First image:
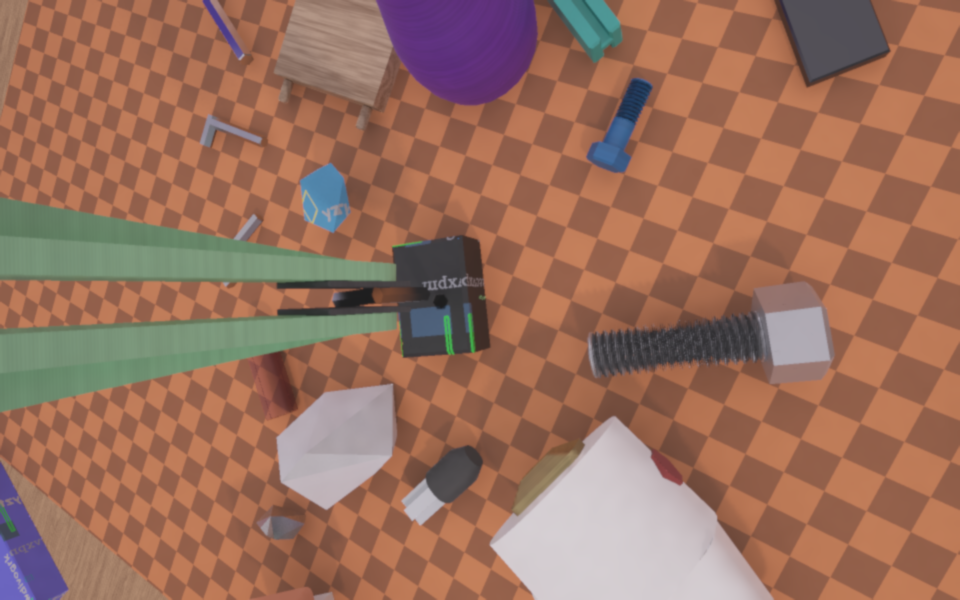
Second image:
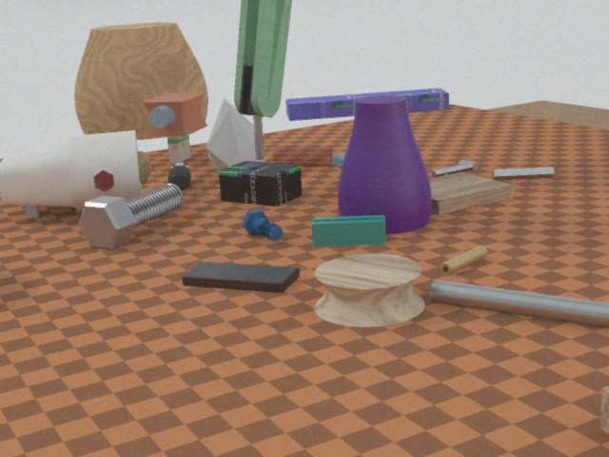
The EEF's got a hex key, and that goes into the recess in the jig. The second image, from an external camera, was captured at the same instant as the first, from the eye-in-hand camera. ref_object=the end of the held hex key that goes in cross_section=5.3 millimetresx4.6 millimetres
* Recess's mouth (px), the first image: (439, 301)
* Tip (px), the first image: (424, 294)
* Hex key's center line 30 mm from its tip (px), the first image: (374, 296)
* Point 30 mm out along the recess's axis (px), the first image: (397, 303)
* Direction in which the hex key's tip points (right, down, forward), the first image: [0.38, -0.03, 0.92]
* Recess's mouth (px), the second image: (253, 168)
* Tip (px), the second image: (260, 159)
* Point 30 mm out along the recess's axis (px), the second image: (249, 119)
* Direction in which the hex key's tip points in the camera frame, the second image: [0.05, 0.97, 0.24]
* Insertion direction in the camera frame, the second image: [0.06, 0.96, 0.28]
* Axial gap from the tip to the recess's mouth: 5 mm
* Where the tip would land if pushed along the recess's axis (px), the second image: (260, 167)
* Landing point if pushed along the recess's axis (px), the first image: (430, 294)
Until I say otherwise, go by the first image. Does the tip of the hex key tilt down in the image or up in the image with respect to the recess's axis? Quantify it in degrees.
Up, 1.1°
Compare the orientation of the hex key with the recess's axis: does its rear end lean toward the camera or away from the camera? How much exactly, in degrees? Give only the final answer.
Away, 2.5°
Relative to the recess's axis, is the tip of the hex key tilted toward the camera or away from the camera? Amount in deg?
Toward, 2.5°
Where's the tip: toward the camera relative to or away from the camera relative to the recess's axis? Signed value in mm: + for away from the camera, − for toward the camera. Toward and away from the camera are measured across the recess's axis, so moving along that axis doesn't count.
+3
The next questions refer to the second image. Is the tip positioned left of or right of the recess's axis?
Right
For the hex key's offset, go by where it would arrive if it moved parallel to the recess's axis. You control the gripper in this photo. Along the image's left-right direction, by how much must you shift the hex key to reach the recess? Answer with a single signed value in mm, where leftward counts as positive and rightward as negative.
+4 mm
